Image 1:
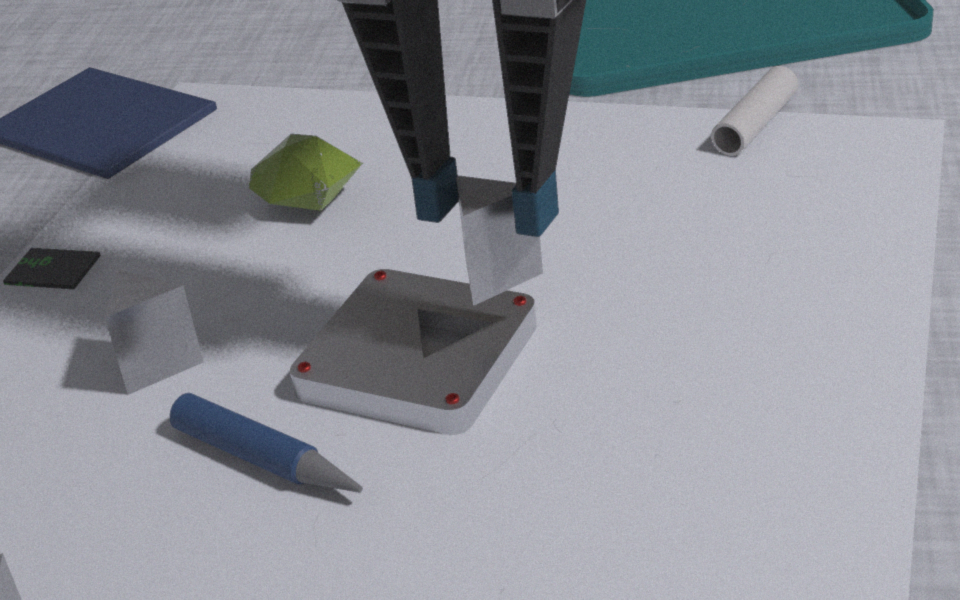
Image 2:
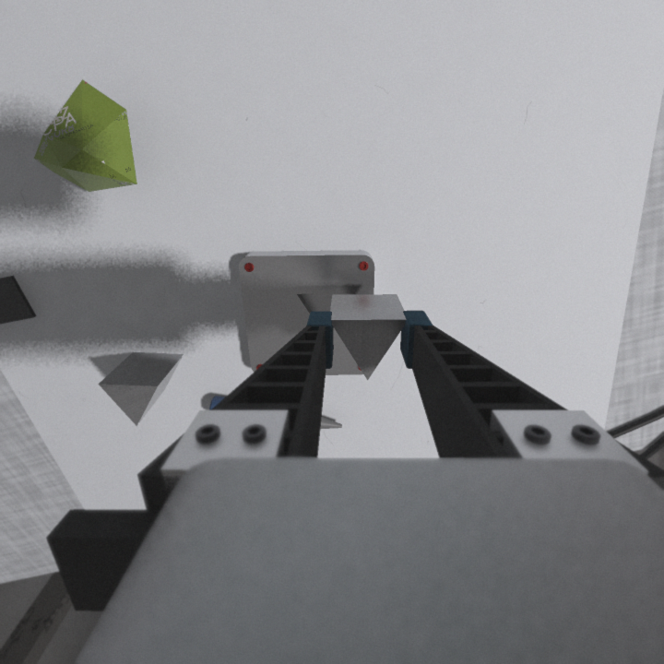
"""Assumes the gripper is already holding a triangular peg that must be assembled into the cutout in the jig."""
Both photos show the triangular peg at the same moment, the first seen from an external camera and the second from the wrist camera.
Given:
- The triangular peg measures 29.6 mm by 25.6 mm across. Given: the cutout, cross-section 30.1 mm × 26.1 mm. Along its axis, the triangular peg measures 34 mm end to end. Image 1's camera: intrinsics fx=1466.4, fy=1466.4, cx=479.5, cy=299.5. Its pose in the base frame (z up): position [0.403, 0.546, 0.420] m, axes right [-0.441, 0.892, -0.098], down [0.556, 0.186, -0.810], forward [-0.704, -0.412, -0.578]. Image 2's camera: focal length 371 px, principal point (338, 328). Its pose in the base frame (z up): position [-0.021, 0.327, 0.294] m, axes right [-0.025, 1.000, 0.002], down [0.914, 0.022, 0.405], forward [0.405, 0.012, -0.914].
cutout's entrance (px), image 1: (444, 329)
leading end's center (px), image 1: (494, 279)
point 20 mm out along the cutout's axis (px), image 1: (437, 283)
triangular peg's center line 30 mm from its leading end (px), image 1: (485, 203)
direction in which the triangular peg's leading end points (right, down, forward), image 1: [0.10, 0.84, 0.53]
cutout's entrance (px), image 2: (326, 309)
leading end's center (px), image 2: (364, 312)
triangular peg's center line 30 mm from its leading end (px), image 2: (367, 336)
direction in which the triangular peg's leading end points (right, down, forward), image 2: [0.02, -0.36, 0.93]
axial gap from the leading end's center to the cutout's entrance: 21 mm
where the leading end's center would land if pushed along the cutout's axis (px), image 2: (361, 297)
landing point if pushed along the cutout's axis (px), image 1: (499, 328)

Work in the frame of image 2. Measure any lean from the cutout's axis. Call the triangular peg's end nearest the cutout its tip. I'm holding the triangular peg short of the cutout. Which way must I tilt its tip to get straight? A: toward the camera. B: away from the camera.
A

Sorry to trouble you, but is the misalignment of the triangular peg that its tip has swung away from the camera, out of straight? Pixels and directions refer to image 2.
Yes

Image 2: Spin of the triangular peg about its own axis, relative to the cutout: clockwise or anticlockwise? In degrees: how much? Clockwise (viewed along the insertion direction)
0°

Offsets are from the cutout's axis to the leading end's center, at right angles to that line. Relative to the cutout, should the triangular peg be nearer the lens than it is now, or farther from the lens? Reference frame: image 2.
Farther

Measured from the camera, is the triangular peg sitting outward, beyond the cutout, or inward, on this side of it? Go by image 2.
Inward
